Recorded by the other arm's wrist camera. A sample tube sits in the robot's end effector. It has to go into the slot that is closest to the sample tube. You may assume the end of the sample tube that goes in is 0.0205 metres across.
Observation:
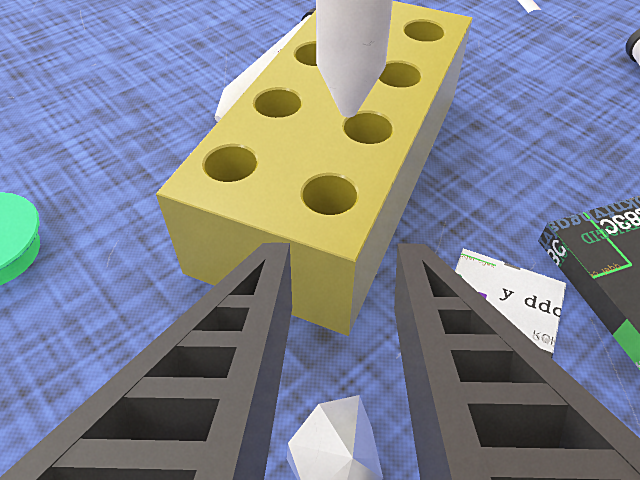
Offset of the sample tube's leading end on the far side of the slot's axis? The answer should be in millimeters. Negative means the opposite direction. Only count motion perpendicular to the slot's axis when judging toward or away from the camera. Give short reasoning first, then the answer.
Leading end at (348, 112), slot at (329, 193)
Gap along the axis ≈ 42.0 mm
Pushed straight in, it lands at (343, 201)
Its miss has a component of 7.9 px toward the camera
Scale that way ≈ 1.88 px/mm
Offset = 7.9 / 1.88 = 4.2 mm
Answer: -4.2

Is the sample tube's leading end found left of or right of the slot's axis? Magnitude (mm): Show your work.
Leading end at (348, 112), slot at (329, 193)
Gap along the axis ≈ 42.0 mm
Pushed straight in, it lands at (343, 201)
Its miss has a component of 13.9 px right
Scale that way ≈ 2.59 px/mm
Offset = 13.9 / 2.59 = 5.4 mm
Answer: 5.4 mm right

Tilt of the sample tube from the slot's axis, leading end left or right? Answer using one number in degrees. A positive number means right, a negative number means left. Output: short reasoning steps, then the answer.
Leading end at (348, 112)
30 mm back along its center line: (353, 24)
If it were straight, that would be at (353, 24)
The difference has a component of 0.4 px left
At about 3.6 px/mm, that's 0.4 / 3.6 = 0.1 mm
Its top leans asin(0.1 / 30) = 0° that way
Answer: 0

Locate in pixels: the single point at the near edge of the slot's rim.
(328, 213)

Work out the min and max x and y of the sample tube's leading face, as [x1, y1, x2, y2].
[340, 107, 356, 117]

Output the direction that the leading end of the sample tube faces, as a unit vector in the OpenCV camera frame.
[-0.01, 0.63, 0.78]

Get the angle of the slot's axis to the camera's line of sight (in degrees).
44

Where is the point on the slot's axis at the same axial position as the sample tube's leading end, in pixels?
(332, 103)

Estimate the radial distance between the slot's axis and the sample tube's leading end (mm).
6.8
